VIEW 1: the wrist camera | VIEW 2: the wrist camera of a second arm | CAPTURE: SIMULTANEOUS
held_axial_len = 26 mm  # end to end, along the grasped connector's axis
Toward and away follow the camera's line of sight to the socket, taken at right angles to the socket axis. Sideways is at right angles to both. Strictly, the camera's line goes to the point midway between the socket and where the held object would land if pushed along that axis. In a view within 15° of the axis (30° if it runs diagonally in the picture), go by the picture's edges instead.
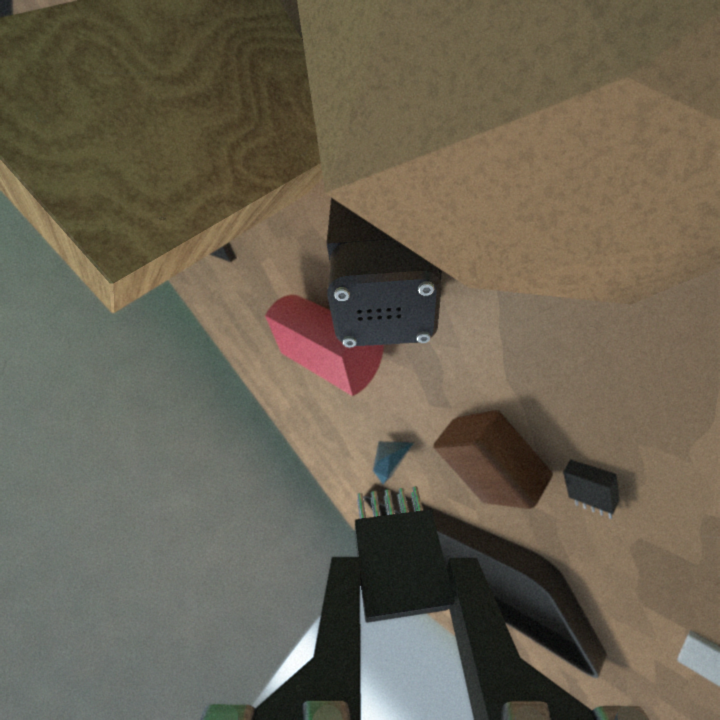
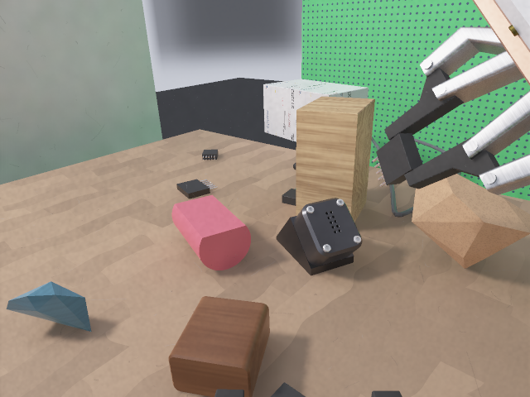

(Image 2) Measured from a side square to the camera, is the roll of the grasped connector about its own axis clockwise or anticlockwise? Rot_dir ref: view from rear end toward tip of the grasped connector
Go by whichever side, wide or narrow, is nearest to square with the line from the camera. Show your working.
Across its tip, its midline runs from x=375, y=159 to x=384, y=186
Square to the camera, that would run from x=371, y=161 to x=388, y=184
So it's rolled about 25° clockwise
=> clockwise
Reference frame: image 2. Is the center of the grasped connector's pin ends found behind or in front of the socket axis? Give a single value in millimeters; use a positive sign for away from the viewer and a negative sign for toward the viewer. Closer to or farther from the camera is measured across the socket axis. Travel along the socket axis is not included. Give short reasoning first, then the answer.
Image 2: tip at x=380, y=173, socket at x=333, y=221
Image 1: tip at x=387, y=493, socket at x=379, y=314
Let g be the gap along the axis, d the offset away from image 2's camera, and s the offset to the right in image 2
s ≈ -0.4 mm
In image 2 it looks 35.4 mm out along the axis: 0.56 g + 0.83 d = 35.4
In image 1 it looks 45.3 mm out along the axis: 0.69 g - 0.64 d - 0.34 s = 45.3
Solving: g = 64.6 mm, d = -0.9 mm
=> -0.9
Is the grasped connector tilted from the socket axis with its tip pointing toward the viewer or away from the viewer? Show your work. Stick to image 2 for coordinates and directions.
Tip at x=380, y=173
20 mm back along its center line: x=403, y=156
If it were straight, that would be at x=400, y=151
The difference has a component of 1.5 px toward the viewer
At about 1.48 px/mm, that's 1.5 / 1.48 = 1.0 mm
Its rear end leans asin(1.0 / 20) = 3° that way, so its tip points away from the viewer
=> away
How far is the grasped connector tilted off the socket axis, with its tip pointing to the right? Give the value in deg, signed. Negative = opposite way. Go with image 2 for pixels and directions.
-7
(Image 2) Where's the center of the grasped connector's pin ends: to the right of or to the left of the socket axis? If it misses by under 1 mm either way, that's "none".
none
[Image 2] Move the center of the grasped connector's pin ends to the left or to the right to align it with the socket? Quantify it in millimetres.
right, 0.4 mm
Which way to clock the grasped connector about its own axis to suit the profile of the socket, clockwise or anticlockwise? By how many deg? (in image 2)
anticlockwise, 6°
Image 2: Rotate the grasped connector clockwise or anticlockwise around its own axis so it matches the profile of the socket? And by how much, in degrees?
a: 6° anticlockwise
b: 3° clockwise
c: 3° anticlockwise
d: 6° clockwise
a
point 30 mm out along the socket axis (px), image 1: x=382, y=381
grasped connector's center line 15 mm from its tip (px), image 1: x=398, y=556
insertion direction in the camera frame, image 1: [0.00, -0.77, 0.64]
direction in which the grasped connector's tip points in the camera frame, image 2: [-0.29, 0.33, 0.90]
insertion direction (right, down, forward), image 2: [-0.24, 0.46, 0.86]
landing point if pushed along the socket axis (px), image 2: x=332, y=222
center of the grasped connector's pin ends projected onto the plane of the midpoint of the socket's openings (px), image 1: x=379, y=316
